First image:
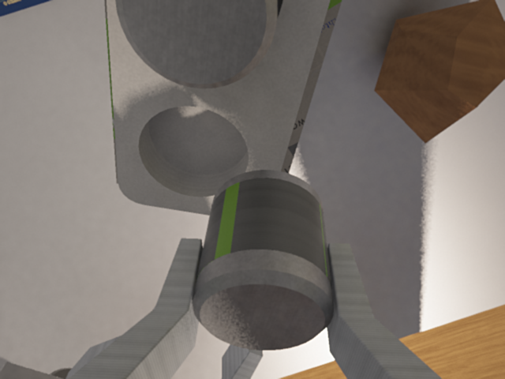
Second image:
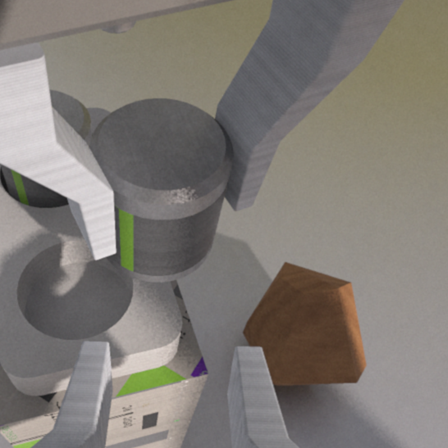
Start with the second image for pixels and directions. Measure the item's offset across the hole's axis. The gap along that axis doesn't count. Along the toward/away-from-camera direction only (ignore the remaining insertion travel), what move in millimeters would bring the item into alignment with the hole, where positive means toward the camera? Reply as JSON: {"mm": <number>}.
{"mm": 3.8}

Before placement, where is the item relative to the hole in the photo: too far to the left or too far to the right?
It's too far to the right.
